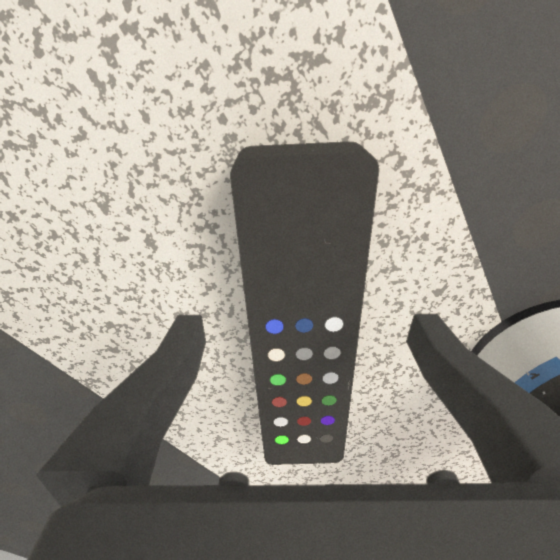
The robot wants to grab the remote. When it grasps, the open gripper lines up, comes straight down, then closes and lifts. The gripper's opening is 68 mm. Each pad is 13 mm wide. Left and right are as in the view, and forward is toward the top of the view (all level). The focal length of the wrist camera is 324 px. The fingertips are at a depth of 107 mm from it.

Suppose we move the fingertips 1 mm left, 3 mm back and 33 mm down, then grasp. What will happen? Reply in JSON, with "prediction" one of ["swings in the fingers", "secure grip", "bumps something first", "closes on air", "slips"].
{"prediction": "secure grip"}

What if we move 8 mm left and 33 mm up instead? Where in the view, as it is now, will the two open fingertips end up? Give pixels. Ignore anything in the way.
[147, 421] and [425, 419]
